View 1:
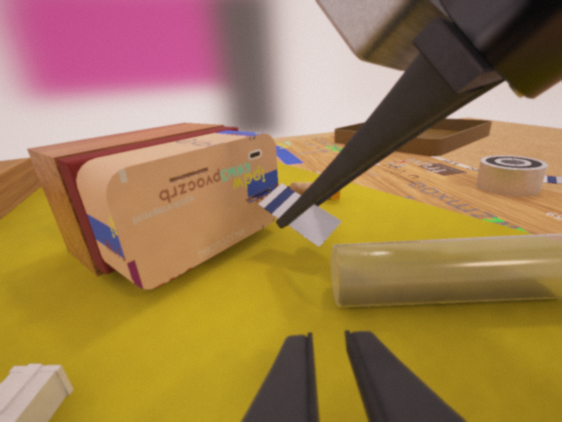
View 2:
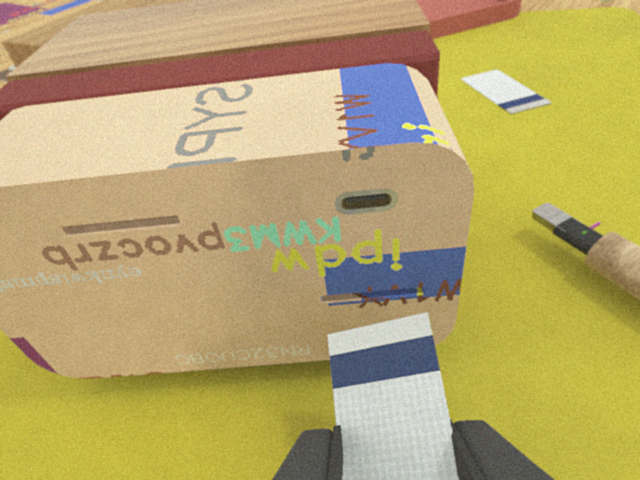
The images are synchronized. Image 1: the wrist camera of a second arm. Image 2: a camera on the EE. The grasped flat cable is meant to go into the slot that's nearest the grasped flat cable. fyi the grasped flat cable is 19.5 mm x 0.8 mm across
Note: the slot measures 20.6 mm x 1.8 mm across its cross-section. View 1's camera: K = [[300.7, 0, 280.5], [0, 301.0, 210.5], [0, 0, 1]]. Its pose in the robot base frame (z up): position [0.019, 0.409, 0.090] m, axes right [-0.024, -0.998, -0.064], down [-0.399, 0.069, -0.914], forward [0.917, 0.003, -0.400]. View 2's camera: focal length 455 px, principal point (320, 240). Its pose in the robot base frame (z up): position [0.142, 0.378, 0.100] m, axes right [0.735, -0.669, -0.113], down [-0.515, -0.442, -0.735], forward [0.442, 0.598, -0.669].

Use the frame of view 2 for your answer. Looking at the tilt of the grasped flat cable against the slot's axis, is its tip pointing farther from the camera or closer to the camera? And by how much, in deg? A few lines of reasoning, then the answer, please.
If it were straight, the grasped flat cable would be seen about 53° from end-on
It's seen about 74° from end-on
Its tail end leans 74 - 53 = 21° farther from the camera, so its tip points closer to the camera
=> 21 degrees closer

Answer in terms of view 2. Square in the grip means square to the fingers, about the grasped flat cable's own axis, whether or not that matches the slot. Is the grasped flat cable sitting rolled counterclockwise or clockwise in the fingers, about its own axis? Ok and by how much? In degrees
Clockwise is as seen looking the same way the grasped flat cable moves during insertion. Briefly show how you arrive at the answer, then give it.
Across its tip, its midline runs from (328, 335) to (427, 312)
Square in the fingers, that would run from (323, 330) to (429, 318)
So it's rolled about 22° counterclockwise
=> 22 degrees counterclockwise

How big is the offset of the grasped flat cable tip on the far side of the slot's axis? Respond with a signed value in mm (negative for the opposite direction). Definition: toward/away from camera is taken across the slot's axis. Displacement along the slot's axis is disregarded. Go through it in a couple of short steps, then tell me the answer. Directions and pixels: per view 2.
View 2: tip at (376, 324), slot at (371, 295)
View 1: tip at (270, 193), slot at (259, 195)
Let g be the gap along the axis, d the offset away from view 2's camera, and s the offset to the right in view 2
s ≈ 0.1 mm
In view 2 it looks 5.3 mm out along the axis: 0.76 g + 0.65 d = 5.3
In view 1 it looks -2.2 mm across the axis (down is positive): 0.86 d - 0.51 s = -2.2
Solving: g = 9.1 mm, d = -2.5 mm
=> -2.5

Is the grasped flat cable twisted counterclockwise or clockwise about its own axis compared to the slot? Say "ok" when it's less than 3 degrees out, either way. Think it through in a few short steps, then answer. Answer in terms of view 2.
Across its tip, its midline runs from (328, 335) to (427, 312)
Matched to the slot, that would run from (323, 330) to (429, 318)
So it's rolled about 22° counterclockwise
=> counterclockwise

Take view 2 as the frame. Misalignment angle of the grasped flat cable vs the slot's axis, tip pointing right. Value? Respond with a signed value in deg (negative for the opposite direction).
-1

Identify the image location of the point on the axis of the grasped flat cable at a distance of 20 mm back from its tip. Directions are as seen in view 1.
(298, 212)

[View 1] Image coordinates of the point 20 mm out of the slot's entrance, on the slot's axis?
(285, 201)

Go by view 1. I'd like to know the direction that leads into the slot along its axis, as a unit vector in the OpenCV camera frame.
[-0.77, -0.21, 0.61]

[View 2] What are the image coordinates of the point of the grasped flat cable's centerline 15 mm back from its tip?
(388, 411)

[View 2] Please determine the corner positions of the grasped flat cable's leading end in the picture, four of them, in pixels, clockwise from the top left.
(327, 334), (427, 312), (428, 313), (329, 335)

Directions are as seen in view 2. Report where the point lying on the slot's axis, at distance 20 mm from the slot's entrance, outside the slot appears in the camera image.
(383, 385)

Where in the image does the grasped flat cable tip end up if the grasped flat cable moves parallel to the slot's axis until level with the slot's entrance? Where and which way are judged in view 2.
(371, 287)

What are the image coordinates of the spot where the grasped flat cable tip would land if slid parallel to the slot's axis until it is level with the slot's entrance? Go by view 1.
(258, 191)

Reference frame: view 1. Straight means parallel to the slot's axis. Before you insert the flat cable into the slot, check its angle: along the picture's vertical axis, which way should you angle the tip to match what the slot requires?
Down
